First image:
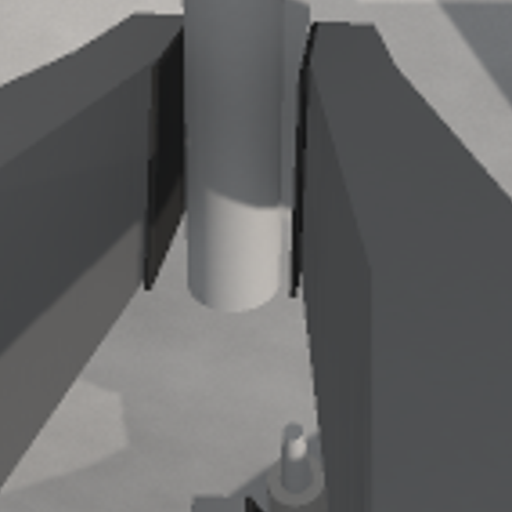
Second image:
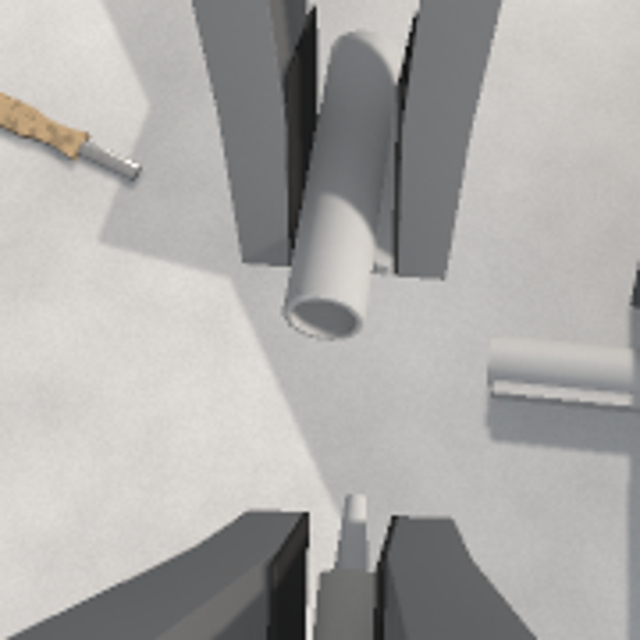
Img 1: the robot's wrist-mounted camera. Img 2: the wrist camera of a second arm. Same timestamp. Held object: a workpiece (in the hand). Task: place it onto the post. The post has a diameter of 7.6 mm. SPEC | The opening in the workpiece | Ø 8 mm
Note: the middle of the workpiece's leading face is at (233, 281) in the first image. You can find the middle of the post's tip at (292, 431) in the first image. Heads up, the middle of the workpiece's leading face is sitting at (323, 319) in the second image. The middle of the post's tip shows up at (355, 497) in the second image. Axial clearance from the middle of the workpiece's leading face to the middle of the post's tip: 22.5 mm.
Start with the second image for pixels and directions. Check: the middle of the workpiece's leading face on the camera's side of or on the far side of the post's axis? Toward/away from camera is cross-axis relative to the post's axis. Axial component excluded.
far side

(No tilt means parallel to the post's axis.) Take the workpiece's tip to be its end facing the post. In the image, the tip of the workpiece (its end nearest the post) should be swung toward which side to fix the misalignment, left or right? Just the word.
right

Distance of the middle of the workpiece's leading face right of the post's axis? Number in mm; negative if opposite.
-5

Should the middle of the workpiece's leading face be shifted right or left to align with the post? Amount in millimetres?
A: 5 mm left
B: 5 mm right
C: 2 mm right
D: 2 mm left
B

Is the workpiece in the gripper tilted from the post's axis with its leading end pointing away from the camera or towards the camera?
towards
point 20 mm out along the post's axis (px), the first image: (284, 315)
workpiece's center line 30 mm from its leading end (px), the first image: (234, 38)
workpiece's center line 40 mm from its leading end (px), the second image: (364, 69)
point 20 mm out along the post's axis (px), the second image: (367, 332)
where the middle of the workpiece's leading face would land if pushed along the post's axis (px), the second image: (308, 501)
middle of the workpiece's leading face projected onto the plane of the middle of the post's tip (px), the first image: (246, 413)

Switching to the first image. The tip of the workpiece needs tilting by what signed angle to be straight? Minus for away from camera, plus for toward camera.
-8°

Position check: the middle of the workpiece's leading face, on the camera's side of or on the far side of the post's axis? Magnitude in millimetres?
far side, 3 mm

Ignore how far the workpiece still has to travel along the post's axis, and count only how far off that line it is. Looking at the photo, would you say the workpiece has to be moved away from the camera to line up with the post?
No
